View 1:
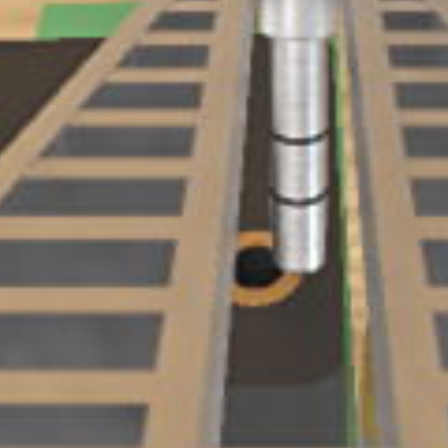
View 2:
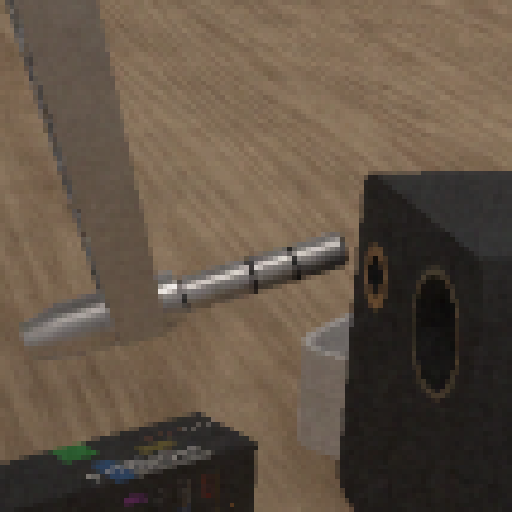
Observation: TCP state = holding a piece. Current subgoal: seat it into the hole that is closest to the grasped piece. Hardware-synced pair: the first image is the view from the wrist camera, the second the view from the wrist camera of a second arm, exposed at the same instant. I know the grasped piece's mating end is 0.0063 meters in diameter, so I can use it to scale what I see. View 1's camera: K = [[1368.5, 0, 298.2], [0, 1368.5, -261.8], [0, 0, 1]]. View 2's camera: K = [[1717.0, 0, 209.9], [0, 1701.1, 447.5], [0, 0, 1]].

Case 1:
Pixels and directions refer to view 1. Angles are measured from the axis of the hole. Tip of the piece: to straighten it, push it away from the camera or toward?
Away
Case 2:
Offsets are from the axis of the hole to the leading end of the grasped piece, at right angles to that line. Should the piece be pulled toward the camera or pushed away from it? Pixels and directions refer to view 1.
pushed
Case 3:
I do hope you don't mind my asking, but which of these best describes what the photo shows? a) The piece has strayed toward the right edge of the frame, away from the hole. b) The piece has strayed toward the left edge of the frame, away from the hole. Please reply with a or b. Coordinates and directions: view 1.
a
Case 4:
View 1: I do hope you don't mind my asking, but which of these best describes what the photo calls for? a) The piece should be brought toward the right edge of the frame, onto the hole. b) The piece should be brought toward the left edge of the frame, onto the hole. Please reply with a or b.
b
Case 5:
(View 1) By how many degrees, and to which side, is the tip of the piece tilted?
2° to the left
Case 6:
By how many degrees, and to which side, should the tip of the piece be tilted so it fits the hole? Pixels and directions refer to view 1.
2° to the right
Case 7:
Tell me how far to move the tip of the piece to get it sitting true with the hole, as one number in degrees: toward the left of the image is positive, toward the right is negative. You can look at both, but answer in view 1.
-2°
